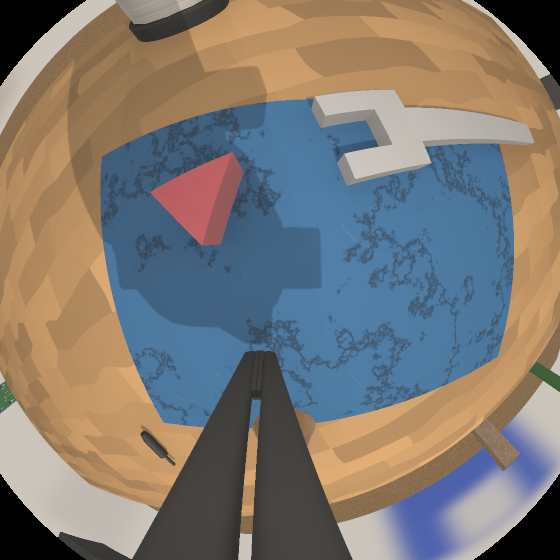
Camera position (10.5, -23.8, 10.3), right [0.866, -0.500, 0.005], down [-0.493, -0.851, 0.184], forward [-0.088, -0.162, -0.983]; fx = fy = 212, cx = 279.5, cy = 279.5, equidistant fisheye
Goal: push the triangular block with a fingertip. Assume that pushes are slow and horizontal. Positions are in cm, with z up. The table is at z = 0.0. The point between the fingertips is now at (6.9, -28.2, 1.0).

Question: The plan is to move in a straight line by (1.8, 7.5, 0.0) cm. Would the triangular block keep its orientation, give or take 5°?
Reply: No

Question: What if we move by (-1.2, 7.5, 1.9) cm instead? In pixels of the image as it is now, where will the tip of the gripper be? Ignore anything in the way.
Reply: (138, 240)

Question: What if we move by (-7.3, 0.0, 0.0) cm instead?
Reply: (166, 395)

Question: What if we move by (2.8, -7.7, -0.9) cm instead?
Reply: (357, 408)

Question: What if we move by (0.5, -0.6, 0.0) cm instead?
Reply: (274, 360)
